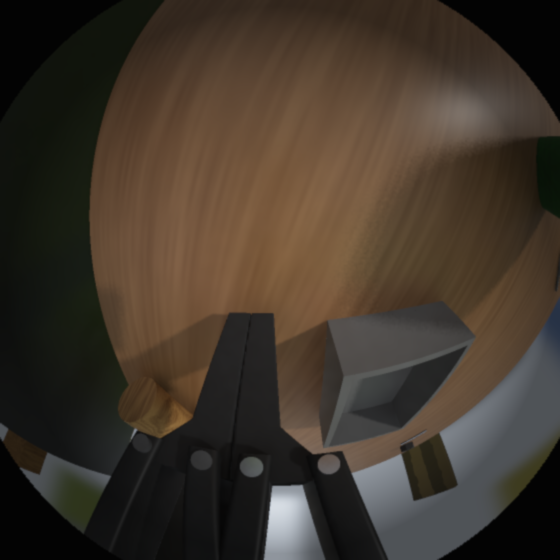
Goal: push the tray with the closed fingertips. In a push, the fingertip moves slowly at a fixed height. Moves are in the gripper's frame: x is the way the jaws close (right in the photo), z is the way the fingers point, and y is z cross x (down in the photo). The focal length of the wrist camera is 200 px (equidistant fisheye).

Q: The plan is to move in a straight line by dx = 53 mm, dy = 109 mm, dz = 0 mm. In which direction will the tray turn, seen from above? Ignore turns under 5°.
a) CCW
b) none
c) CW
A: a

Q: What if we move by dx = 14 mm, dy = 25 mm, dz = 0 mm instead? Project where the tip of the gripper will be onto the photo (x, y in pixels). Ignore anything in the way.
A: (284, 367)

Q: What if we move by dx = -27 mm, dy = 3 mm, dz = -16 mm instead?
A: (183, 360)

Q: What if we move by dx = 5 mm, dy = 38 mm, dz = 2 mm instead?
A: (267, 378)
